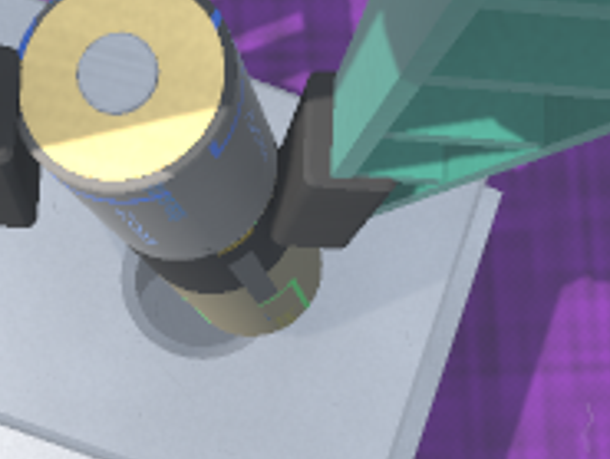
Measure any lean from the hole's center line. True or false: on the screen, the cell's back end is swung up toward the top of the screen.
True
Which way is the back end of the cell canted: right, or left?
It's canted left.
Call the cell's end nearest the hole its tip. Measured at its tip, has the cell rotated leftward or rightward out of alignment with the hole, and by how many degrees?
Rightward, 15°
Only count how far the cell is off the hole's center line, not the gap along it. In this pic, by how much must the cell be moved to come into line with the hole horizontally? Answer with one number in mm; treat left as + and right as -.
+6.2 mm
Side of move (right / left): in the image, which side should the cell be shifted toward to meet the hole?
Left
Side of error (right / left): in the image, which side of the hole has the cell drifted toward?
Right
